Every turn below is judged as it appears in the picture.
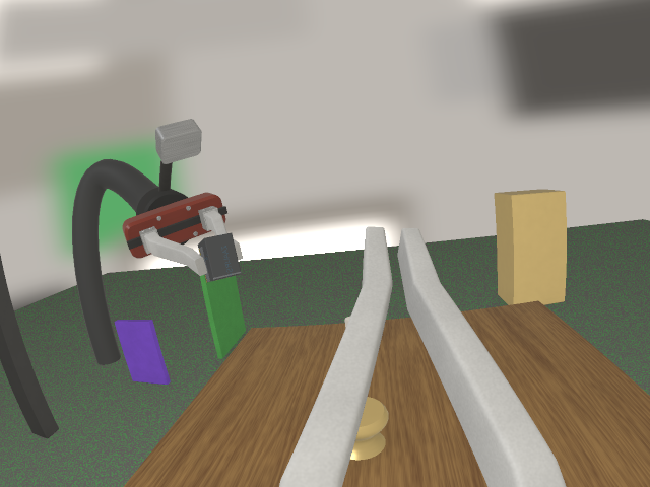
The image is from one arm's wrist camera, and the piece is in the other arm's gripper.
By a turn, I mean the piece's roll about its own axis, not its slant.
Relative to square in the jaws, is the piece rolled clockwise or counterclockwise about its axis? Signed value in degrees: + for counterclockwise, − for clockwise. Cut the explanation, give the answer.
-9
